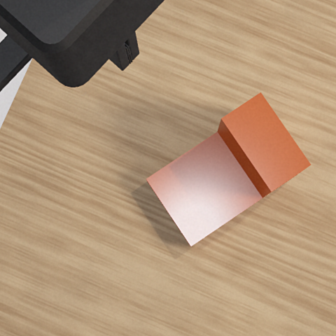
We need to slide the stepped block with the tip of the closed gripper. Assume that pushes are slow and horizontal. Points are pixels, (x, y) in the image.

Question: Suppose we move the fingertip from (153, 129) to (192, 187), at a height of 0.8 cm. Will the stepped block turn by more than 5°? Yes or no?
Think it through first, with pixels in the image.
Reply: In the image, it goes mostly down.
The center of mass is at (240, 163).
The push's line passes left of the center of mass.
Pushing down, left of the center of mass, turns it counterclockwise.
Answer: Yes
